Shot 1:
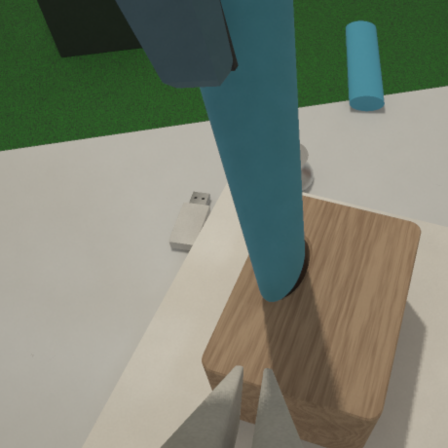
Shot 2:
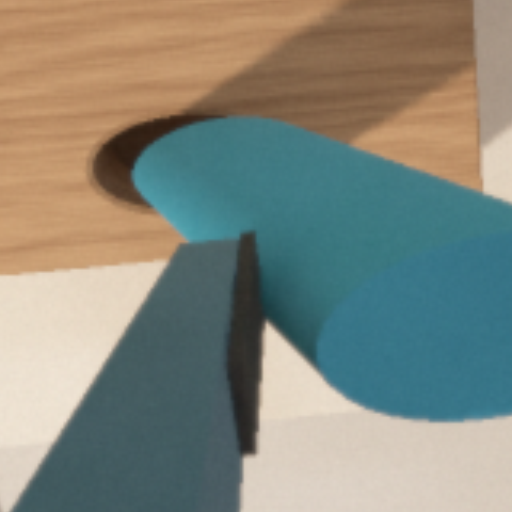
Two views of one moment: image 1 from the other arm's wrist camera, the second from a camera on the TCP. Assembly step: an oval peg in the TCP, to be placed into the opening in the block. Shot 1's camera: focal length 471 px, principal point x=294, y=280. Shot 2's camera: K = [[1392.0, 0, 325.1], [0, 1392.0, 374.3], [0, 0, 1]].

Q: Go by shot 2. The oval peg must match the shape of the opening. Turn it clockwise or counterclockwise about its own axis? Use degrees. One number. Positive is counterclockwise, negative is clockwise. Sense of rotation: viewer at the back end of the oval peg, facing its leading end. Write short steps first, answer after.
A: Across its leading end, its midline runs from x=221, y=118 to x=233, y=212
Matched to the opening, that would run from x=222, y=118 to x=232, y=212
So it's rolled about 1° counterclockwise
=> -1
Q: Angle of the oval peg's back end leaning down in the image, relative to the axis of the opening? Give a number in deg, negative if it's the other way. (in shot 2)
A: -1
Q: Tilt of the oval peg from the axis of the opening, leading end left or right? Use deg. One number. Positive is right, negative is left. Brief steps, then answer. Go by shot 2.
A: Leading end at x=227, y=165
50 mm back along its center line: x=305, y=211
If it were straight, that would be at x=228, y=219
The difference has a component of 77.1 px right
At about 8.54 px/mm, that's 77.1 / 8.54 = 9.0 mm
Its back end leans asin(9.0 / 50) = 10° that way, so its leading end points left
=> -10
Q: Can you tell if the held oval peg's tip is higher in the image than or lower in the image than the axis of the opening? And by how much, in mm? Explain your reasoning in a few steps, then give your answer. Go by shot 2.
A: Leading end at x=227, y=165, opening at x=184, y=162
Gap along the axis ≈ 9.6 mm
Pushed straight in, it lands at x=227, y=158
Its miss has a component of 4.2 px up in the image
Scale that way ≈ 6.37 px/mm
Offset = 4.2 / 6.37 = 0.7 mm
=> higher, 0.7 mm
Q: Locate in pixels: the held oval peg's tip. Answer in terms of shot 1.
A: x=281, y=263
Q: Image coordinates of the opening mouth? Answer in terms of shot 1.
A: x=287, y=264
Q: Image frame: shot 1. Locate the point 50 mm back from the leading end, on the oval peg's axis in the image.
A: x=268, y=176
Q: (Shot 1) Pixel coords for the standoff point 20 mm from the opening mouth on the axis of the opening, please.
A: x=287, y=229
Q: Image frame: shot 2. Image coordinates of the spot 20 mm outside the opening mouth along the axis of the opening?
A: x=181, y=179
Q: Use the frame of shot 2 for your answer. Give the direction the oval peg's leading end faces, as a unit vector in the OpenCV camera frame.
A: [-0.25, -0.25, 0.94]
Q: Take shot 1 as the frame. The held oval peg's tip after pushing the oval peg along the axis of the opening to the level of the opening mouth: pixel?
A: x=281, y=279
